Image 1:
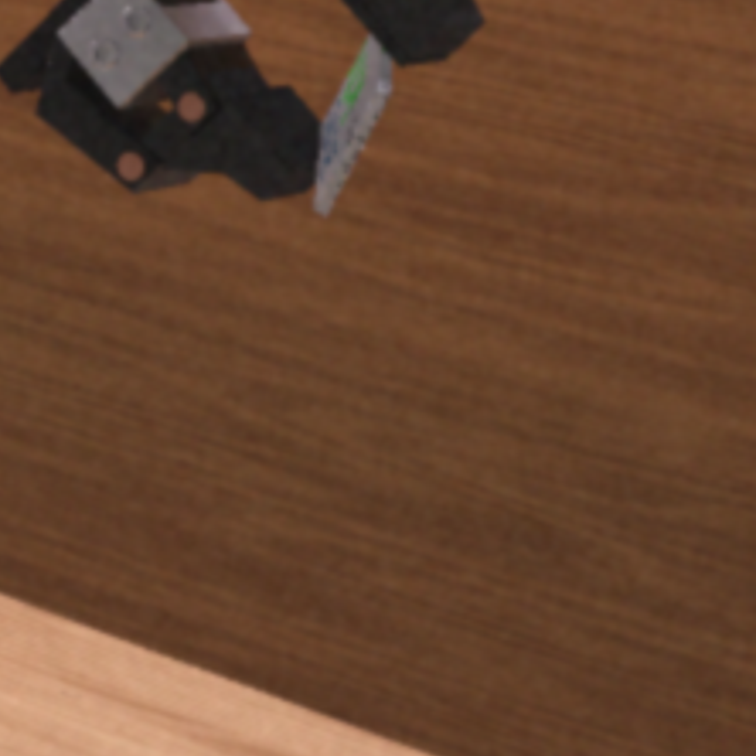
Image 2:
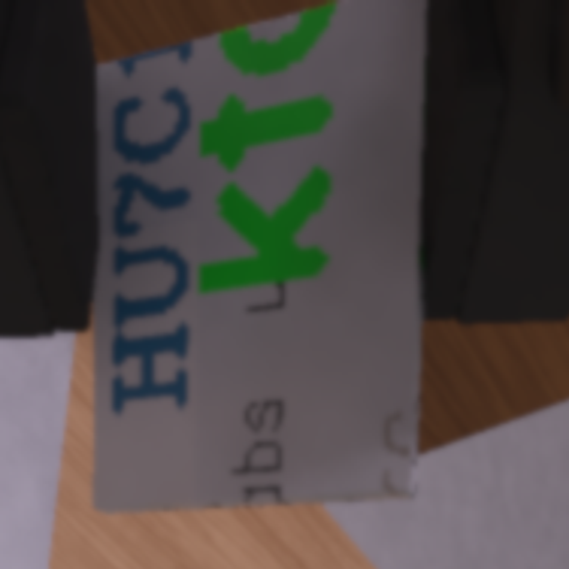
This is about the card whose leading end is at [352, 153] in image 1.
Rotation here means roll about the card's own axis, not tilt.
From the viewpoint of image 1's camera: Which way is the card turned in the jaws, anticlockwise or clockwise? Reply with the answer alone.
anticlockwise

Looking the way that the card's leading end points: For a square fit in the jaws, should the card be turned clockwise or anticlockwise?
anticlockwise
